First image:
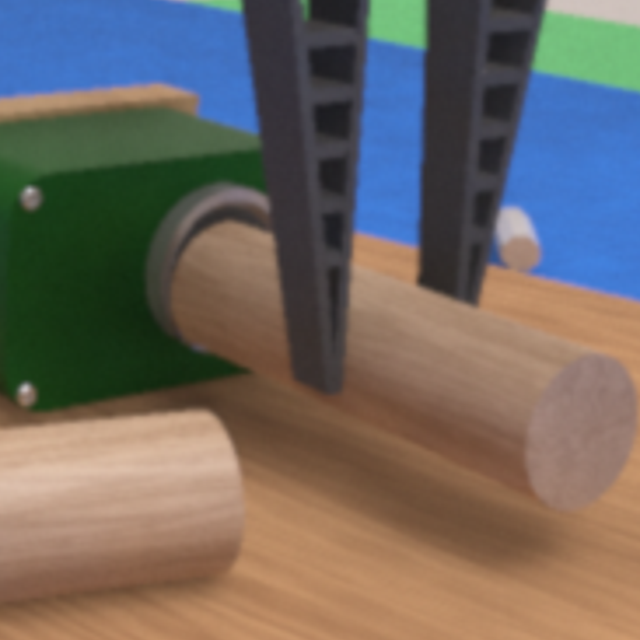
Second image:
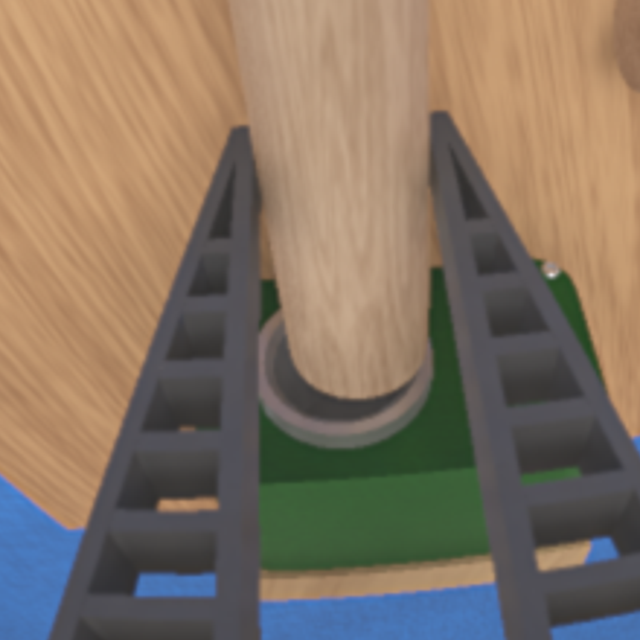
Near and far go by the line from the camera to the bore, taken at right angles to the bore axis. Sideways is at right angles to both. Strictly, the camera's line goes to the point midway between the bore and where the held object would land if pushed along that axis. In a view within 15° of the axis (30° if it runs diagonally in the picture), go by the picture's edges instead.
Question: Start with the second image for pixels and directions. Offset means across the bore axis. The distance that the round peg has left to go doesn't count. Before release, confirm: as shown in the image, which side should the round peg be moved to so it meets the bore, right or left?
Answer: Left

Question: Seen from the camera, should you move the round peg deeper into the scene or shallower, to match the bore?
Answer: Shallower

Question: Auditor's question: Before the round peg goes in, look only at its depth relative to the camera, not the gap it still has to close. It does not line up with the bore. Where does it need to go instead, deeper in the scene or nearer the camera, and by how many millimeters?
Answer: Nearer the camera, 2.2 mm
